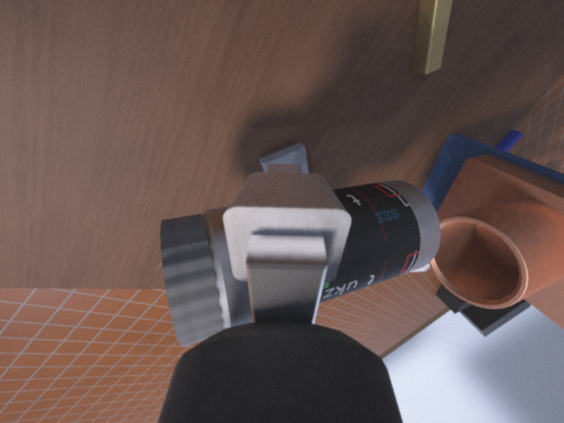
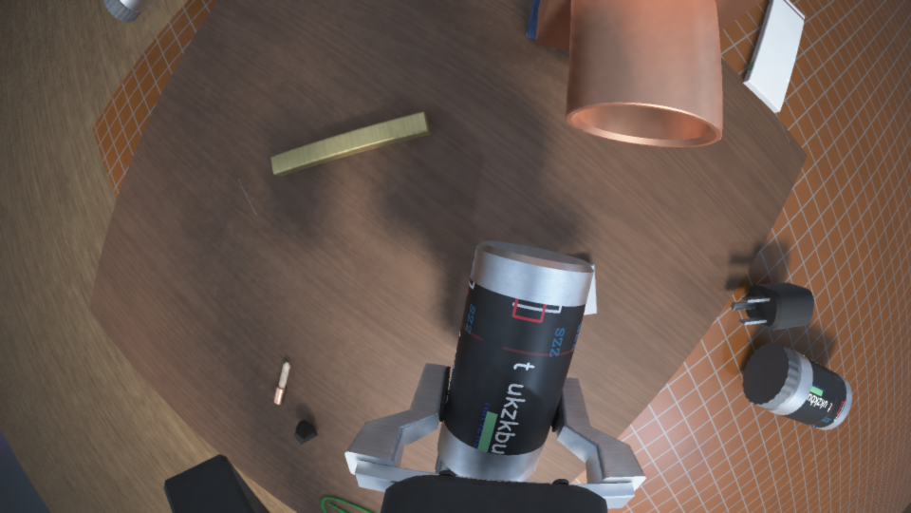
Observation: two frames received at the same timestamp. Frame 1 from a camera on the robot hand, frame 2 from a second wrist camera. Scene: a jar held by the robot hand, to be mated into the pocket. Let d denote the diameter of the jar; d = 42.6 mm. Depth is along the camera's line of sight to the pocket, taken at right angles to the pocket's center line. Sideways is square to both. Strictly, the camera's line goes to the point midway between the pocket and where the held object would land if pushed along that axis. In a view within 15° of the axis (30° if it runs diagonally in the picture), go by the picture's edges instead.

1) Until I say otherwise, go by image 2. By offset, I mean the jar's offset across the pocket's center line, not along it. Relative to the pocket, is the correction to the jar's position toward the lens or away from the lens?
Toward the lens
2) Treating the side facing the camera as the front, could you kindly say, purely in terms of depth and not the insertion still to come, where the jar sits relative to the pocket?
Behind it
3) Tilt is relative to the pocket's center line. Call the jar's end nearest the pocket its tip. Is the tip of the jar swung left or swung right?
It's swung right.
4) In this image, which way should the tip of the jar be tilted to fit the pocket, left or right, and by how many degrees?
Left, 4 degrees
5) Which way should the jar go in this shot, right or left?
It should go right.
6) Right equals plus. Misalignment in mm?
-32.0 mm
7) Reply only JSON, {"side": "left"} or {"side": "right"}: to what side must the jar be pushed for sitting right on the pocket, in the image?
{"side": "right"}
